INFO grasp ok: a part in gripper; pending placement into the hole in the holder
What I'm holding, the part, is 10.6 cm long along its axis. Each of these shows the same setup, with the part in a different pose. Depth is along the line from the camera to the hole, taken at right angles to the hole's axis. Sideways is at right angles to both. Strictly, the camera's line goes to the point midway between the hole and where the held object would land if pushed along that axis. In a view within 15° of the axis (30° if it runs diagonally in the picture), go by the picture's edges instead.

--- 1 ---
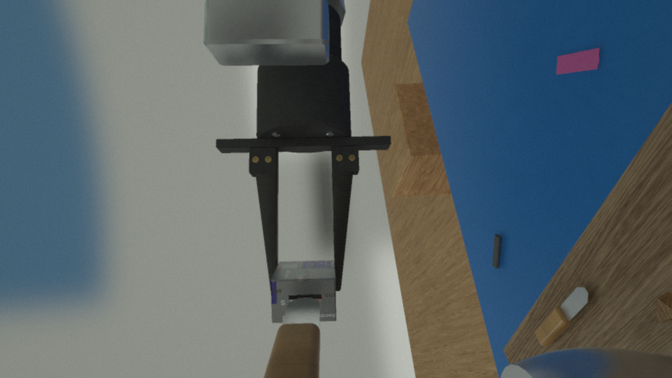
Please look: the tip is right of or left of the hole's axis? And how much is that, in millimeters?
0.0 mm

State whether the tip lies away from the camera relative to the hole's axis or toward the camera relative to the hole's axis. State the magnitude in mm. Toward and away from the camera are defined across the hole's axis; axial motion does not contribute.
0.0 mm

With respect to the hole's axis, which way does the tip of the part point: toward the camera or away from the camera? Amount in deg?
0°
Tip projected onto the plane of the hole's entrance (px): (305, 297)
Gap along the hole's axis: 1.5 mm

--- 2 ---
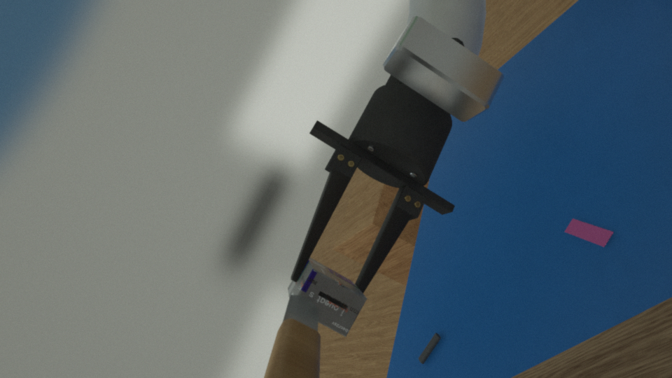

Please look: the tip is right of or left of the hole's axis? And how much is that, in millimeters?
Left, 13.4 mm

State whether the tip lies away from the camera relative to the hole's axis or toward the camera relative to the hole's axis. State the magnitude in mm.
Toward, 7.9 mm
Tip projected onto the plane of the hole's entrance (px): (305, 297)
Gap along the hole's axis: 0.5 mm

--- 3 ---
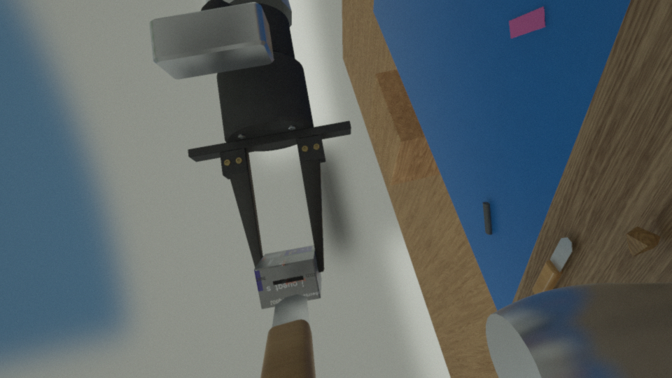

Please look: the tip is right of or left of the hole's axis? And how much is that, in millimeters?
Right, 4.2 mm

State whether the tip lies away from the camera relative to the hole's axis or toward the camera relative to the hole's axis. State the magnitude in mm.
Away, 2.2 mm
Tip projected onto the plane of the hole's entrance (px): (294, 286)
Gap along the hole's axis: 17.8 mm

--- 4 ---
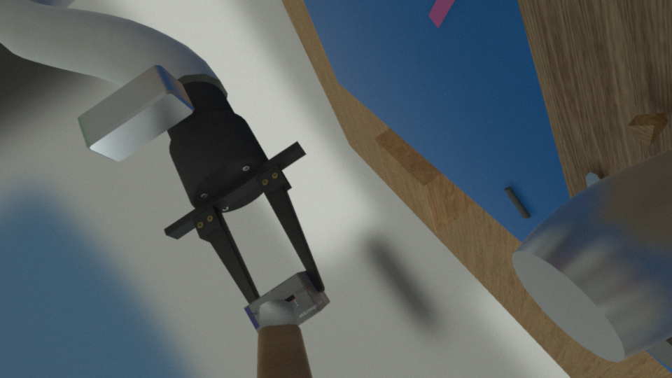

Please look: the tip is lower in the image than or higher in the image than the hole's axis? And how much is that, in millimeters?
Higher, 3.5 mm

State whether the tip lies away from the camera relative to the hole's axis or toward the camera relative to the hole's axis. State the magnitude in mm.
Away, 0.4 mm

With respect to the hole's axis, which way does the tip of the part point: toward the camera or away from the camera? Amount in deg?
Away, 11°
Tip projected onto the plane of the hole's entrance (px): (277, 299)
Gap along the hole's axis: 3.1 mm

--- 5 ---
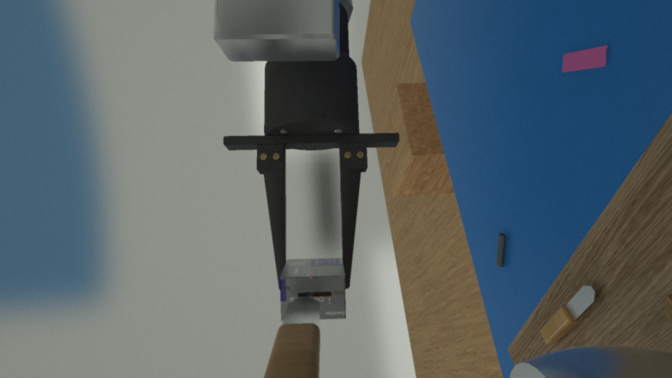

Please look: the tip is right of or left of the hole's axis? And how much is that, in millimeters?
Left, 4.9 mm

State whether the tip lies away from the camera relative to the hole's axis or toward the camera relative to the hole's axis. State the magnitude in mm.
Away, 2.5 mm

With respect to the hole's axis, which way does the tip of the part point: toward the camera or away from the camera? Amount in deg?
0°
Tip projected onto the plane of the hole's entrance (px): (305, 298)
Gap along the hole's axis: 0.2 mm

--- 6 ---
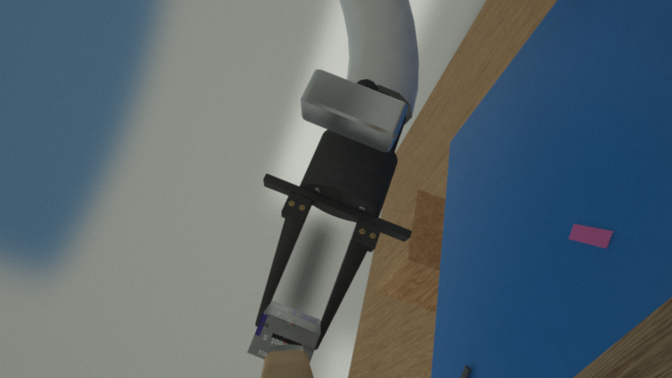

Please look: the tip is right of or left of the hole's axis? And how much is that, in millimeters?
Right, 0.6 mm

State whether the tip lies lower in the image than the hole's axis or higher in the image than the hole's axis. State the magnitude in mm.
Higher, 1.6 mm

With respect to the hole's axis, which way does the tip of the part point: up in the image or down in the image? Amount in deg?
Down, 5°
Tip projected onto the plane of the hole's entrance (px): (287, 337)

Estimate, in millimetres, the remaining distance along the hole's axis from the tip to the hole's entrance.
Unclear from nearly end-on: about 4 to 28 mm. A look from the side would help.
